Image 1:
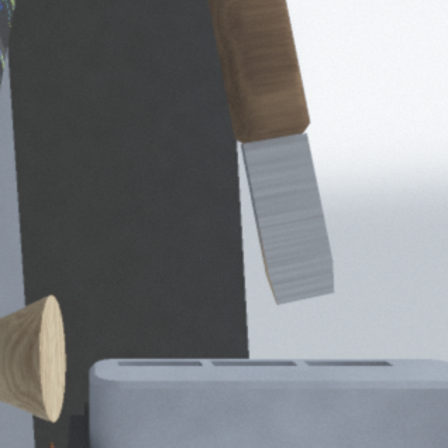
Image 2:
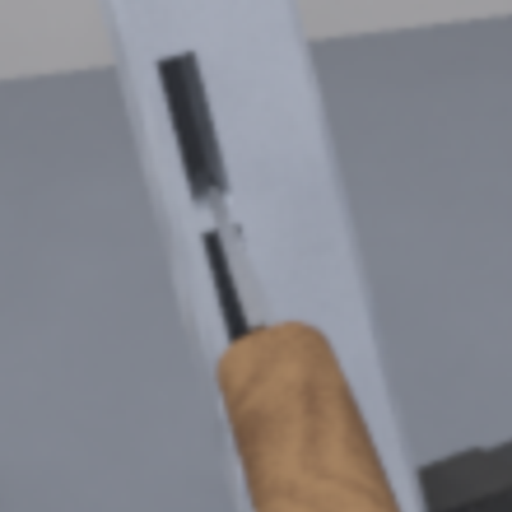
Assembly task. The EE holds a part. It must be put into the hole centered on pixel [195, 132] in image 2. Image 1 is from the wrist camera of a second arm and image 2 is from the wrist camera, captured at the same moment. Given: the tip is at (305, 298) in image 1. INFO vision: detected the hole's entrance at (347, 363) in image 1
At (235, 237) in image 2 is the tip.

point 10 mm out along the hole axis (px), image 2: (205, 145)
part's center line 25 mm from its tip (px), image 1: (286, 202)
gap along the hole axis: 16.7 mm
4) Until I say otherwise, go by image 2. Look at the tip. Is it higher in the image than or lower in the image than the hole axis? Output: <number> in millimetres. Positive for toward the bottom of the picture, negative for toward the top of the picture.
10.7
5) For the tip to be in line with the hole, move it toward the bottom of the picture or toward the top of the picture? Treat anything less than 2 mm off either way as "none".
up
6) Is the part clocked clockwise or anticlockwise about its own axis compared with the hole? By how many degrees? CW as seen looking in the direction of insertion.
10° anticlockwise
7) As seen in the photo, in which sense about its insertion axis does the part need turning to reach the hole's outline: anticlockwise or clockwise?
clockwise
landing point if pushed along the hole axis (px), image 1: (304, 363)
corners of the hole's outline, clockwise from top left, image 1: (302, 360), (385, 360), (394, 366), (309, 366)
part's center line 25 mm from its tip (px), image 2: (265, 325)
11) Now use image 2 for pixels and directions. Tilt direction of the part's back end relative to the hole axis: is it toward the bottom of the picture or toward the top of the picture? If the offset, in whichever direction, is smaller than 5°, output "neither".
down
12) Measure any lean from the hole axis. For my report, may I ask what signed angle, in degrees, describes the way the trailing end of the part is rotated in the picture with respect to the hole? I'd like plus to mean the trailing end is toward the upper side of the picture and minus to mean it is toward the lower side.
-11°
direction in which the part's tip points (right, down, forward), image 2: [0.02, -0.32, 0.95]
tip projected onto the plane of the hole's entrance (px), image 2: (216, 210)
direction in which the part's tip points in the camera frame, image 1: [0.19, 0.98, -0.03]
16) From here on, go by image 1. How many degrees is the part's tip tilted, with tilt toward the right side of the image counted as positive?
11°
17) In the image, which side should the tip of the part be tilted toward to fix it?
Left
